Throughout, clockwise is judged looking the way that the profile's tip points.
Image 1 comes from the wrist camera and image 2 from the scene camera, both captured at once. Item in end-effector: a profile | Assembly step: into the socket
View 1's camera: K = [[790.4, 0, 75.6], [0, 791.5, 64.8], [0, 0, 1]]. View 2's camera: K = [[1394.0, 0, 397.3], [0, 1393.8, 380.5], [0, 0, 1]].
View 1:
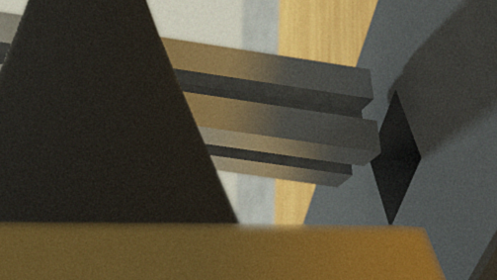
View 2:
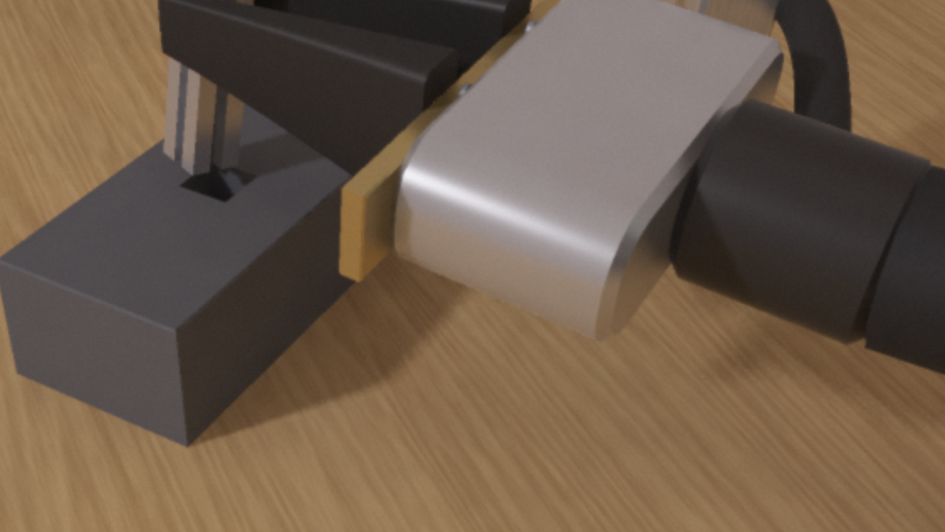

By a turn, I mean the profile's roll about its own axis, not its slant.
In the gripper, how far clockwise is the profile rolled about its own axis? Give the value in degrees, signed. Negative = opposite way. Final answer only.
+21
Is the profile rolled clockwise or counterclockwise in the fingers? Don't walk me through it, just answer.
Clockwise
